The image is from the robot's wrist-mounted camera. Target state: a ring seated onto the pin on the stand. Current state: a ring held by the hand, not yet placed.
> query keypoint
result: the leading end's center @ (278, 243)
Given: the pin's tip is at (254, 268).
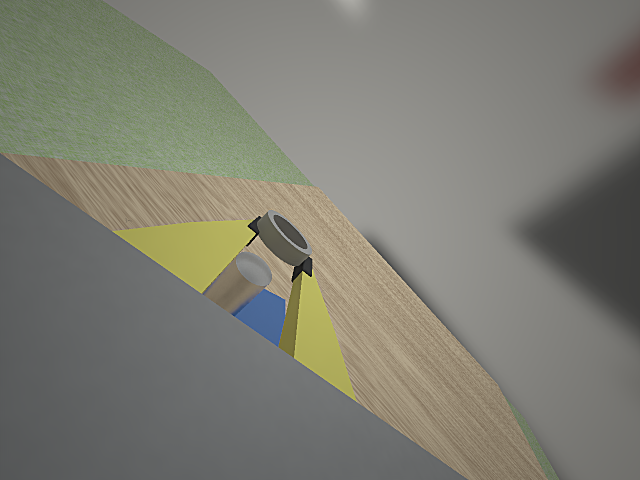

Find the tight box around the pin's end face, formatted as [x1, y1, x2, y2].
[235, 251, 272, 285]

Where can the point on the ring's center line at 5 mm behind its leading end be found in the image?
(285, 236)

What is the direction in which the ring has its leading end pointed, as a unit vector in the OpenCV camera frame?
[-0.72, 0.67, 0.19]

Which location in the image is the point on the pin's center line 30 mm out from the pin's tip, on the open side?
(294, 228)

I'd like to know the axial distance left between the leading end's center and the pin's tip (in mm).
19 mm

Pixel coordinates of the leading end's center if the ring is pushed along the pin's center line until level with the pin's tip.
(255, 267)

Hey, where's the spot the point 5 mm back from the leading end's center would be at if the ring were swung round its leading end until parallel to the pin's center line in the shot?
(285, 236)

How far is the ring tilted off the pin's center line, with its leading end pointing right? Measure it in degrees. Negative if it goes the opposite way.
-1.2

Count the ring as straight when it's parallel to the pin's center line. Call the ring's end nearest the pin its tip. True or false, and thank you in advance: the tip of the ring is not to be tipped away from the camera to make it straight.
False

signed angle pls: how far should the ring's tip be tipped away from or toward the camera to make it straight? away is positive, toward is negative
+8.7°
